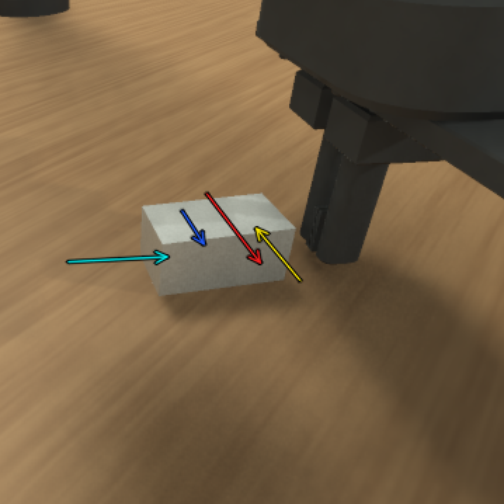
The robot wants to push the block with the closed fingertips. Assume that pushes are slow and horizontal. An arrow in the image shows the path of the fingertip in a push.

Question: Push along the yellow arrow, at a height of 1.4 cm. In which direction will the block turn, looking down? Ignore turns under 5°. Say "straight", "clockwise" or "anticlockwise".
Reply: anticlockwise
